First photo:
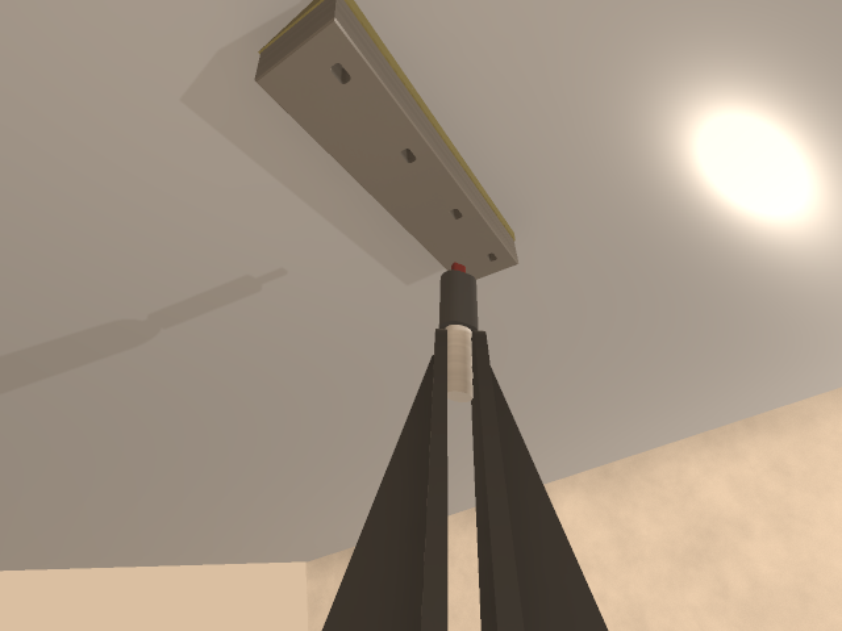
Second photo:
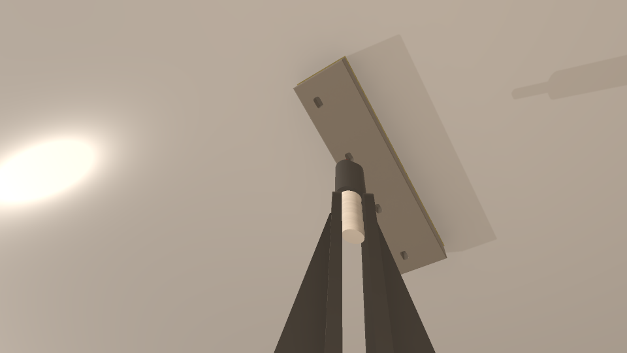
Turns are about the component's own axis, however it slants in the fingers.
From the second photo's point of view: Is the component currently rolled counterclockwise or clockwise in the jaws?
clockwise

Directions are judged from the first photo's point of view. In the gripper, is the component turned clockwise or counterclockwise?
clockwise

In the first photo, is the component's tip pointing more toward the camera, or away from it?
away

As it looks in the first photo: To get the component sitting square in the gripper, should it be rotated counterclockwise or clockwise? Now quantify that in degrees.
23.9° counterclockwise
